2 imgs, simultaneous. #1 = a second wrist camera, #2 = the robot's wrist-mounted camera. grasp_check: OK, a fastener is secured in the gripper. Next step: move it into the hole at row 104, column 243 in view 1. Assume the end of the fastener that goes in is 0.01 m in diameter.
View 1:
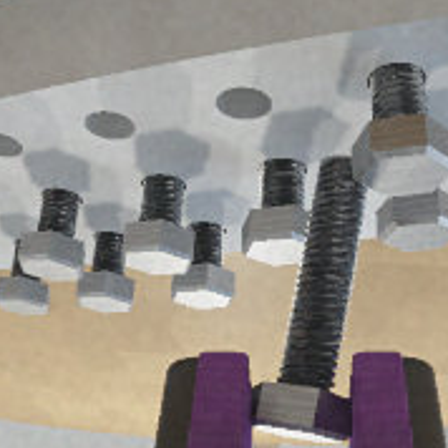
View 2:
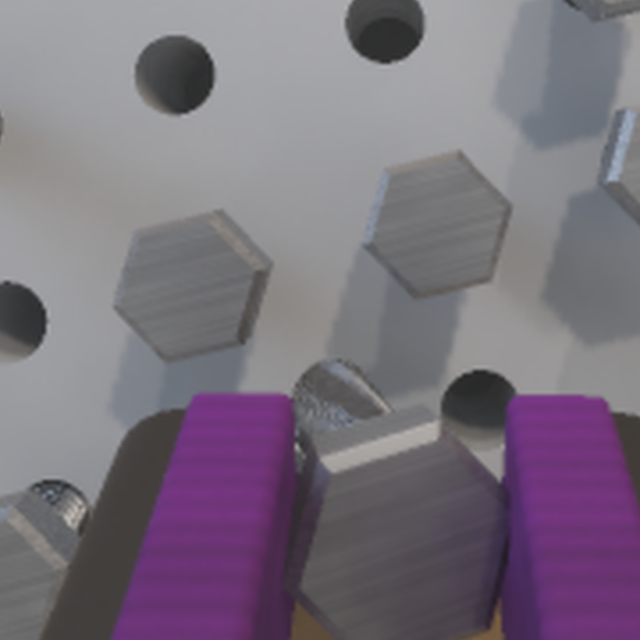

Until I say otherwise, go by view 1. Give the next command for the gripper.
Tilt the fastener's back end 11 degrees to the right, pivoting on its tip. Shift the fastener 19.1 mm to the left and 4.0 mm toward the viewer. Then guide it straight in.
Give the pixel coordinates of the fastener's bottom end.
(345, 167)
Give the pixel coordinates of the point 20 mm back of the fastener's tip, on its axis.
(327, 267)
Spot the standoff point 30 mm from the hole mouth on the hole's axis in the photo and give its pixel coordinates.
(236, 252)
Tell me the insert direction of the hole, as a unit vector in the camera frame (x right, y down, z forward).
[0.00, -0.86, 0.51]
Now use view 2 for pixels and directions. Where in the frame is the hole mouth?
(481, 410)
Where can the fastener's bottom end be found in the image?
(331, 398)
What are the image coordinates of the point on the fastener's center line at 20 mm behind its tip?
(353, 441)
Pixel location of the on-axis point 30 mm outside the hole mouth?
(504, 487)
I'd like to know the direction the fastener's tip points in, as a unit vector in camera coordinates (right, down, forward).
[-0.21, 0.07, 0.98]
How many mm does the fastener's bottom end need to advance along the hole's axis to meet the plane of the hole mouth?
11.3 mm
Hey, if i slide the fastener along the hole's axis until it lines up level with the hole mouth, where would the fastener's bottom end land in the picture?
(338, 377)
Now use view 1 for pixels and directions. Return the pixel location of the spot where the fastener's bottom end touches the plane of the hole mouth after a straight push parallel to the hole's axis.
(343, 116)
